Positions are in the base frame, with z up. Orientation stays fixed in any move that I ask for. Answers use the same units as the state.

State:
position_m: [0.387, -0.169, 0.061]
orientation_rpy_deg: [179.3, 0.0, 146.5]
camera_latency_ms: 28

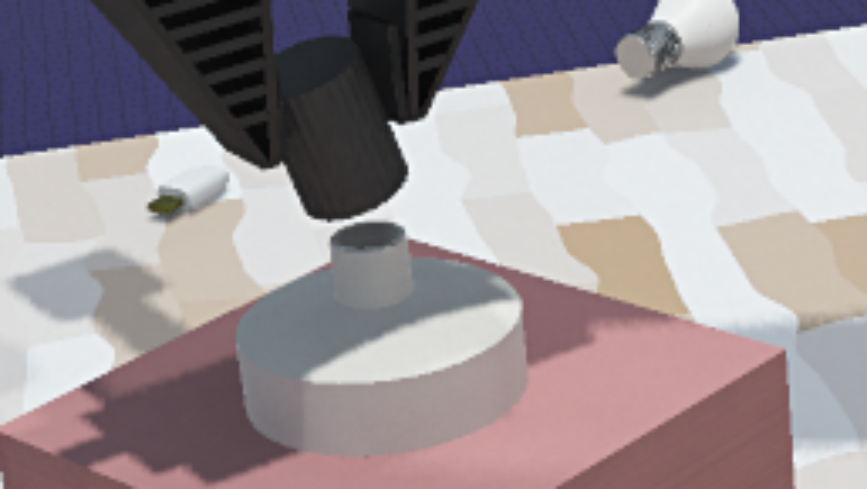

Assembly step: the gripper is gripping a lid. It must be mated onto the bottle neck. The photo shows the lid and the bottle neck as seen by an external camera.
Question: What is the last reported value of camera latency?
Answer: 28 ms
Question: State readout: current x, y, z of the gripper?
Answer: [0.387, -0.169, 0.061]
